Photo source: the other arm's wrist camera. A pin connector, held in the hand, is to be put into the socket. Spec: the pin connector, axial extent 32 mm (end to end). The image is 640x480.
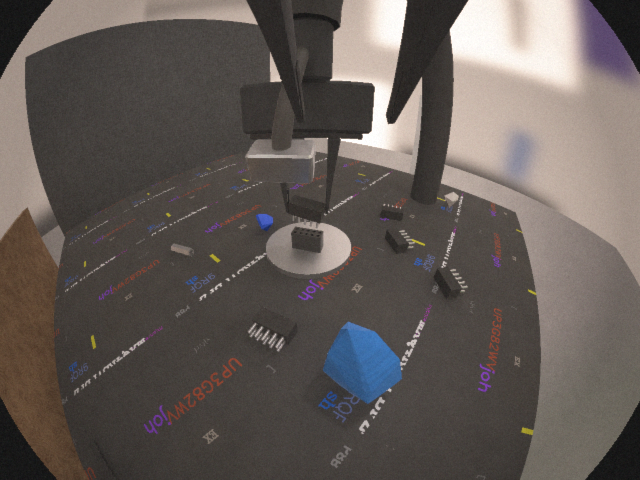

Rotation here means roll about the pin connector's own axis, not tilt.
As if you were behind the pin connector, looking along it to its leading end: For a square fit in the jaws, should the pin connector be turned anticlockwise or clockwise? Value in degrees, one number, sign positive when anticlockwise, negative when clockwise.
16
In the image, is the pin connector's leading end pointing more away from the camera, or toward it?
away
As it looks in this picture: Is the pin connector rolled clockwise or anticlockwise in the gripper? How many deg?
16° clockwise
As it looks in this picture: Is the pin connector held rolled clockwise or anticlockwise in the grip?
clockwise
